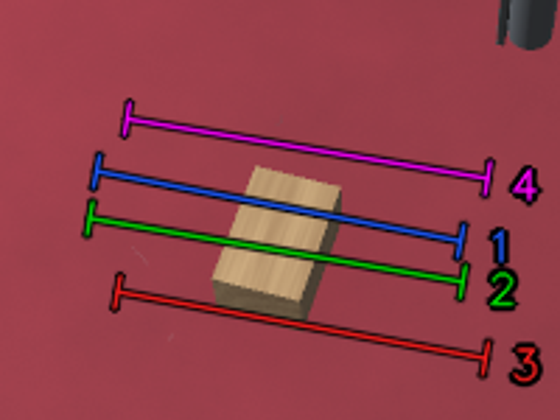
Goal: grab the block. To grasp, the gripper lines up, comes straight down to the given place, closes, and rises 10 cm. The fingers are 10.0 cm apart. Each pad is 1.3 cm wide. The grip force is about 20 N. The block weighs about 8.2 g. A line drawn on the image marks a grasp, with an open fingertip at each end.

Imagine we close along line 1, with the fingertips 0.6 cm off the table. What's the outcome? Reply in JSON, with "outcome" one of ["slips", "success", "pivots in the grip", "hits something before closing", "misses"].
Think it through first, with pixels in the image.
Open fingertips: (96, 171) and (460, 241)
Way in: clear.
The fingers overlap it by 1.1 cm from their tips.
Width at the pads: 2.3 cm
Once gripped, the pads press on it head-on.
Weight: about 8.2 g
Center of mass: (279, 248), 1.4 cm horizontally from the middle of where it's gripped
The pads can hold that.
Answer: {"outcome": "success"}
